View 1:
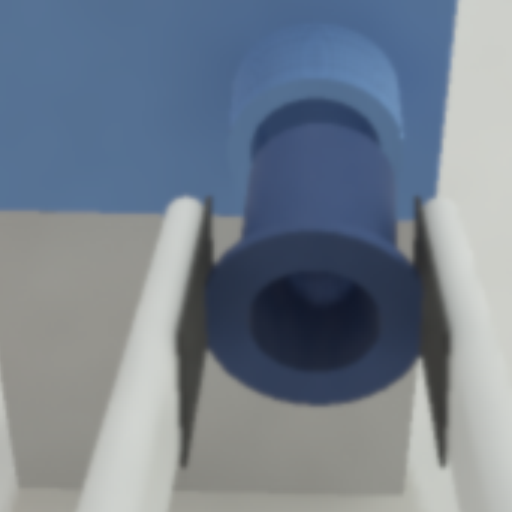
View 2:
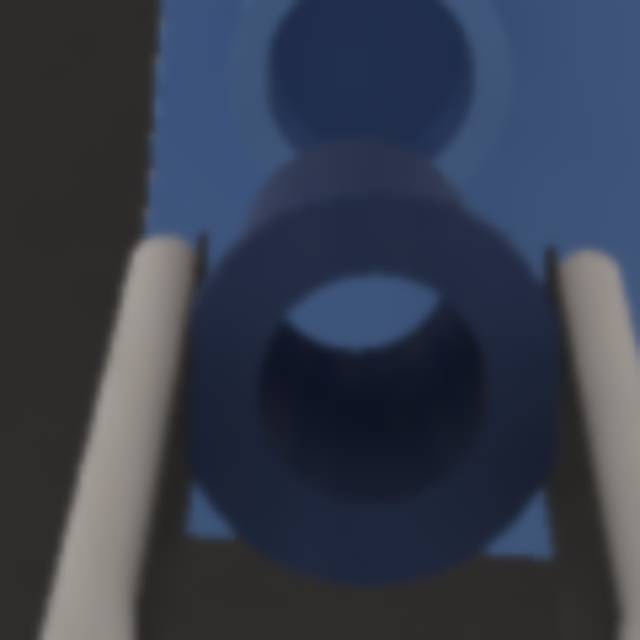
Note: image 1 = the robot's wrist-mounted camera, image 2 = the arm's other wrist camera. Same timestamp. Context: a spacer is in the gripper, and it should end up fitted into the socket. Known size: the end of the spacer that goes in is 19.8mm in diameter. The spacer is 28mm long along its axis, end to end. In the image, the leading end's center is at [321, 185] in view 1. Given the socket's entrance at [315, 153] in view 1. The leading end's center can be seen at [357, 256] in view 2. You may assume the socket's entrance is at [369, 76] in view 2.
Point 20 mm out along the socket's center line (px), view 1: [315, 234]
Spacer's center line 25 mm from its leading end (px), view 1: [315, 307]
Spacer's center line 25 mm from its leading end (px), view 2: [371, 373]
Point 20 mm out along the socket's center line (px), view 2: [372, 122]
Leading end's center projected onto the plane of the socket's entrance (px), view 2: [356, 186]
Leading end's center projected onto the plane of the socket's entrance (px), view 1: [321, 95]
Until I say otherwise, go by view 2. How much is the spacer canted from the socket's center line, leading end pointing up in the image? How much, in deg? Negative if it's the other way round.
2
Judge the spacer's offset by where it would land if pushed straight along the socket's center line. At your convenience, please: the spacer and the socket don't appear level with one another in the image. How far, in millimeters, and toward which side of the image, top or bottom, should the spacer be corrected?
Toward the top, 10.5 mm
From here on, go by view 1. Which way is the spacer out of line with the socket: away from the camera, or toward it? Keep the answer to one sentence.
It is out of line toward the camera.
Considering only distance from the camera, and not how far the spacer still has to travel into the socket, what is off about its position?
It is too close to the camera
